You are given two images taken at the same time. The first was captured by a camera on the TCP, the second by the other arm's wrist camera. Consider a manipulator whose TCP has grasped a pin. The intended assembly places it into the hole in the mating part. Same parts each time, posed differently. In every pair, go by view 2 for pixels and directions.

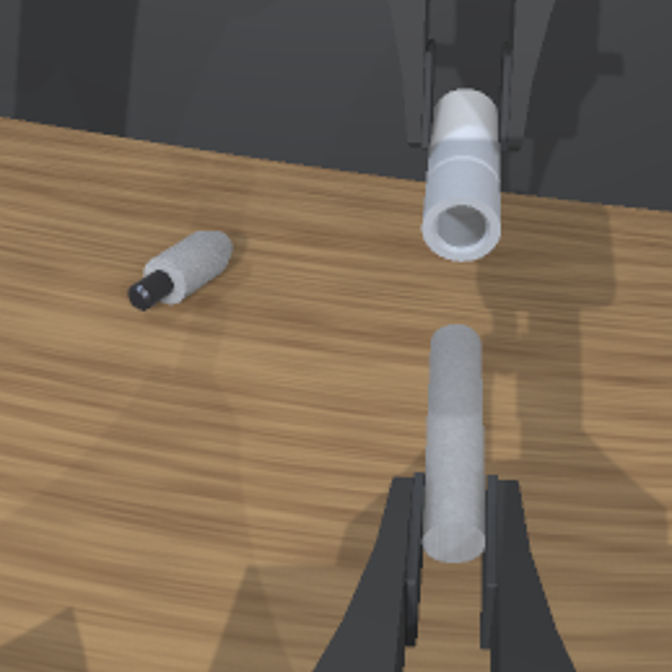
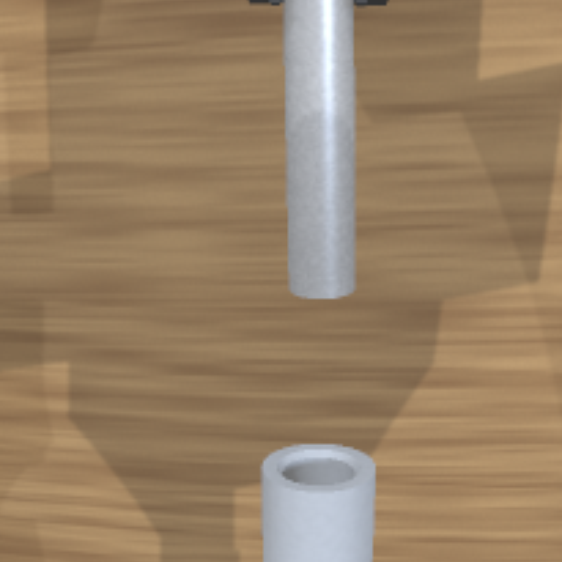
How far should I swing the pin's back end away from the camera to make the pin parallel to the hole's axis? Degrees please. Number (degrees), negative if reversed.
4
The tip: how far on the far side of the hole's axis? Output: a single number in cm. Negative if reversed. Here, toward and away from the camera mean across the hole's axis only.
0.77
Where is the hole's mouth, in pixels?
(318, 466)
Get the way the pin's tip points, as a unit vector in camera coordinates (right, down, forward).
[0.01, 0.98, 0.20]

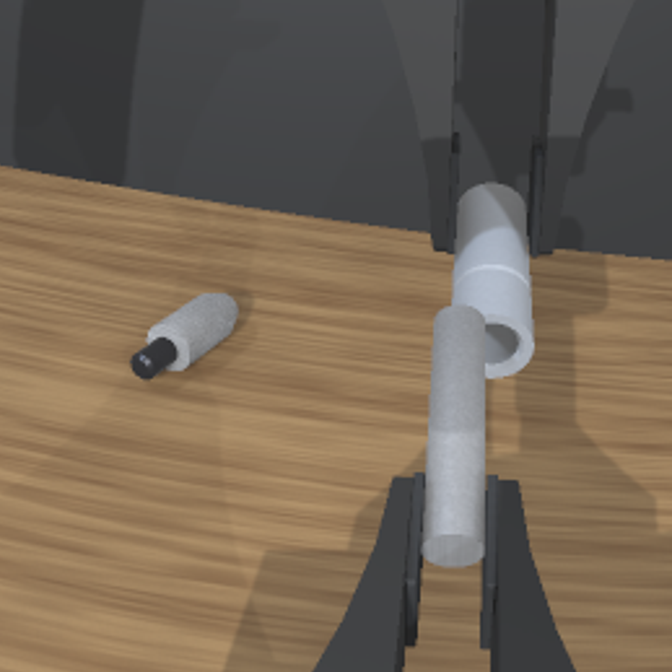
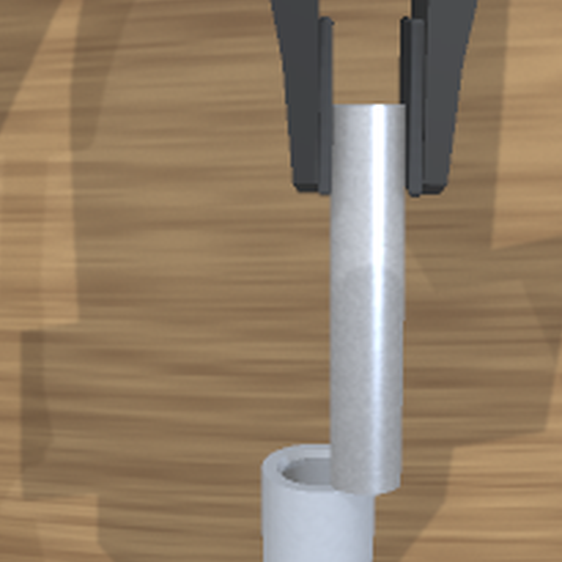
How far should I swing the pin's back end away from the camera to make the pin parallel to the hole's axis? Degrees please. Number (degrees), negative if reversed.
-5
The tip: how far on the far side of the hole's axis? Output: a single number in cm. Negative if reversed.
-0.44
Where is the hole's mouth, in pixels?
(318, 466)
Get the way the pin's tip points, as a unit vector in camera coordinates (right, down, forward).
[0.00, 1.00, 0.05]

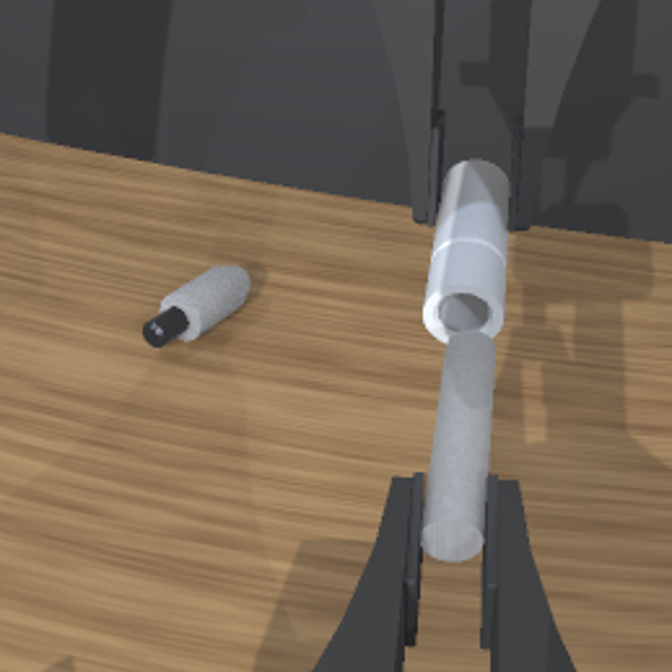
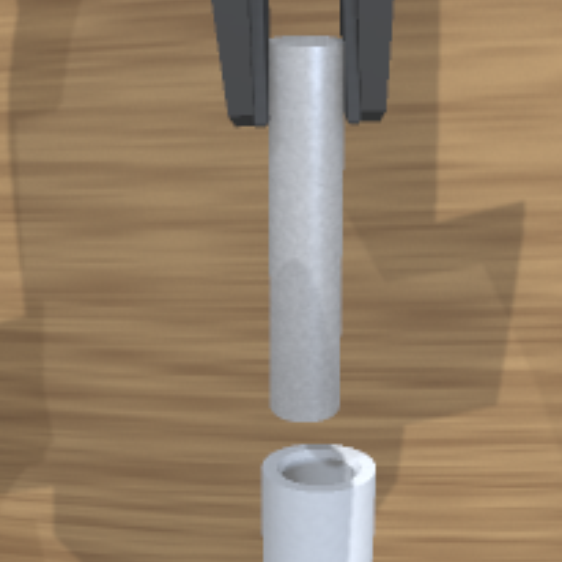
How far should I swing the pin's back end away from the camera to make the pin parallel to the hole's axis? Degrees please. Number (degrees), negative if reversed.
6
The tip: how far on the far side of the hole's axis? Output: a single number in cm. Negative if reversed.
0.07
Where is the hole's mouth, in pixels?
(318, 466)
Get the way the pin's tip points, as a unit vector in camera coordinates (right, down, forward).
[-0.01, 0.97, 0.24]

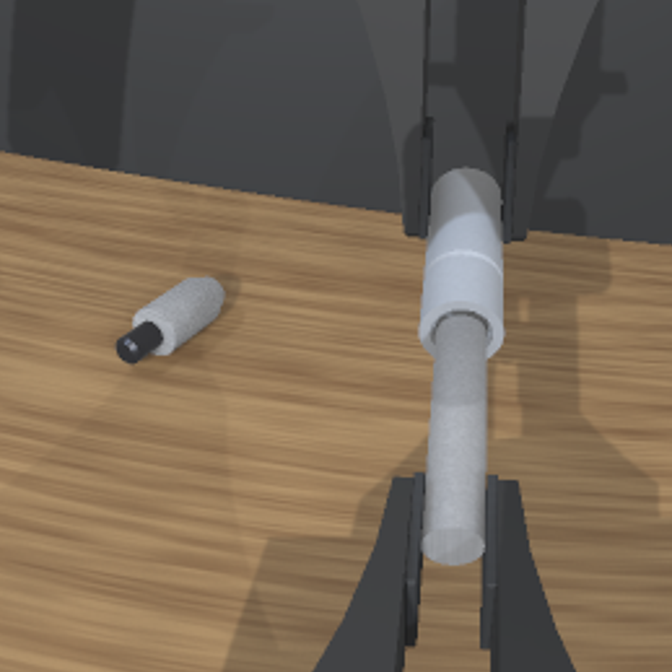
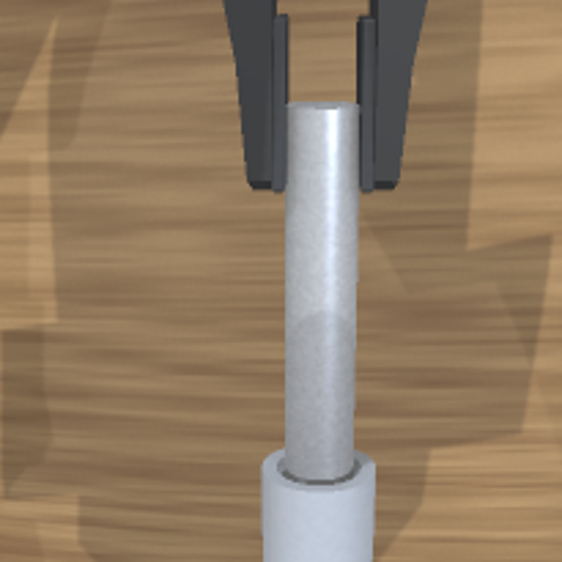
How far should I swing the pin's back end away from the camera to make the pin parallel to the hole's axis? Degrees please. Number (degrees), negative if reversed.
0
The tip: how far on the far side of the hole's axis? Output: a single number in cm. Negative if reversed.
0.00
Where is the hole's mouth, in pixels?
(318, 466)
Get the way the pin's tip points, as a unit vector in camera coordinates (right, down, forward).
[-0.01, 0.99, 0.14]

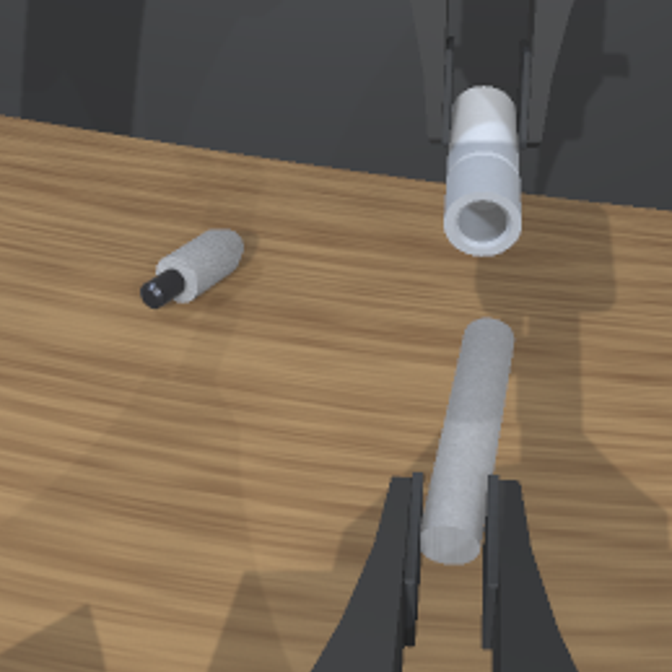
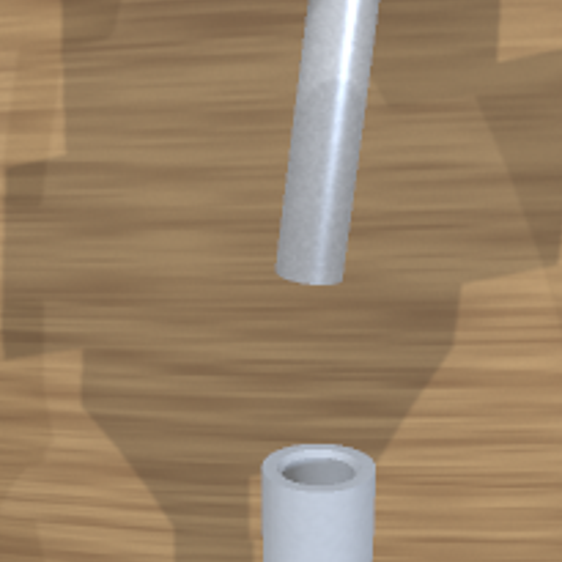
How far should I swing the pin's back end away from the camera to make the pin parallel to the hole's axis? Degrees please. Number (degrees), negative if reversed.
0
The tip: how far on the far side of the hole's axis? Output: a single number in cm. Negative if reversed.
0.61
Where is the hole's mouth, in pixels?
(318, 466)
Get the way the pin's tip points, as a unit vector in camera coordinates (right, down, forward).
[-0.12, 0.98, 0.15]

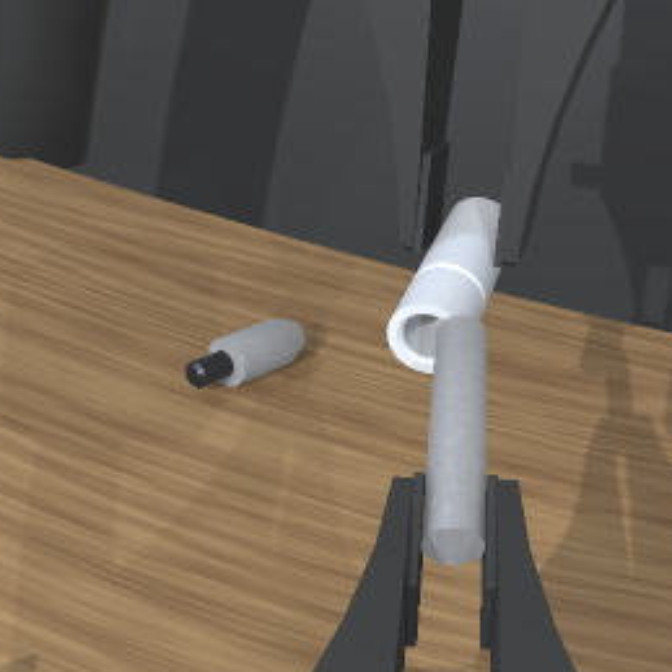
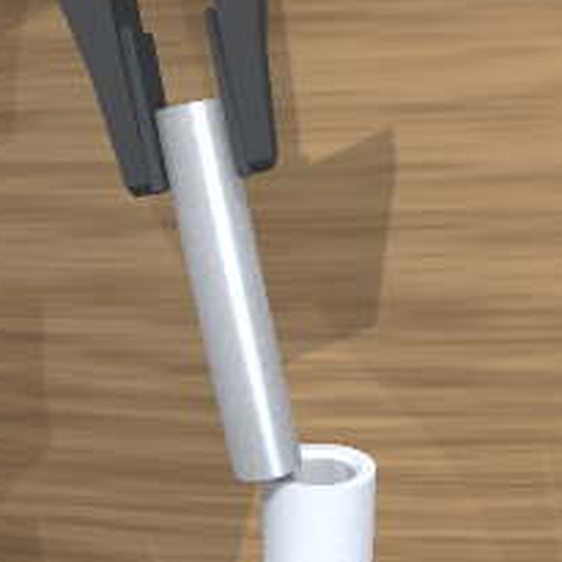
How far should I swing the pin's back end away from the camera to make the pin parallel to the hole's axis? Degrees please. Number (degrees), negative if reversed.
-7
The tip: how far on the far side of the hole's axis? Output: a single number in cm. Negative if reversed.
-0.24
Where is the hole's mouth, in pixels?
(318, 466)
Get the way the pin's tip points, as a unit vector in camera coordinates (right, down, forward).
[0.20, 0.98, 0.03]
